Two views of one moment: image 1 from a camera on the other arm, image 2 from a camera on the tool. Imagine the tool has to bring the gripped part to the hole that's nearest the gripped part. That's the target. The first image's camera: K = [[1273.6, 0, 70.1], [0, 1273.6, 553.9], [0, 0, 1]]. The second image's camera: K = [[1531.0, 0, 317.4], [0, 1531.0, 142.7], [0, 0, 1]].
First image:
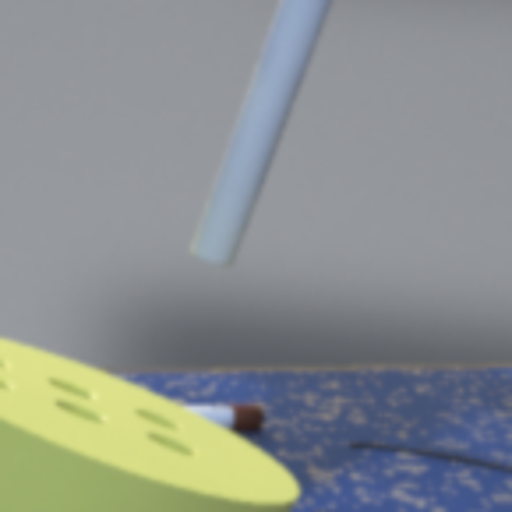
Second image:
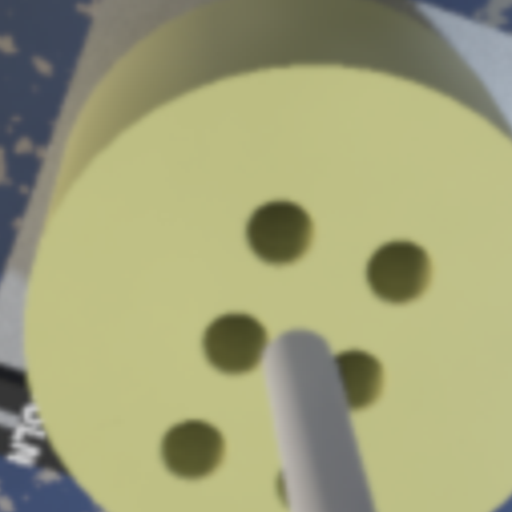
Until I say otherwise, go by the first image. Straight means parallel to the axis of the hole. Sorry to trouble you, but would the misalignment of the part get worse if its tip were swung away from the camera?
Yes
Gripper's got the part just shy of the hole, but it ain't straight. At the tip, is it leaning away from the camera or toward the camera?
Away
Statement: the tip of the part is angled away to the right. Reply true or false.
true
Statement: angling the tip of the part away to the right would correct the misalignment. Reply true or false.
false
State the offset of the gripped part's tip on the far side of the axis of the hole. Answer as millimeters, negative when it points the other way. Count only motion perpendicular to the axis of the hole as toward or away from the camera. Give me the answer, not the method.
-2.3
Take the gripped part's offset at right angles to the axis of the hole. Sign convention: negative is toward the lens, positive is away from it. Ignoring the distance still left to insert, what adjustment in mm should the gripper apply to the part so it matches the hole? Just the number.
2.3
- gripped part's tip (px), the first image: [210, 259]
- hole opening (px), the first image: [159, 419]
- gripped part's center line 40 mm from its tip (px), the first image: [288, 48]
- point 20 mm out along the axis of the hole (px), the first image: [196, 327]
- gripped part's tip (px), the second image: [297, 356]
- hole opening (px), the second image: [280, 232]
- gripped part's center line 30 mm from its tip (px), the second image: [331, 501]
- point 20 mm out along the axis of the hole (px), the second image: [287, 288]
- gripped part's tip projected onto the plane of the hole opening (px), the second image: [284, 254]
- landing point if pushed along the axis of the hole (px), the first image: [146, 417]
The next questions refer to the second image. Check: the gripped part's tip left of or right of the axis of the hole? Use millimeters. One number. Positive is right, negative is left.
0.2
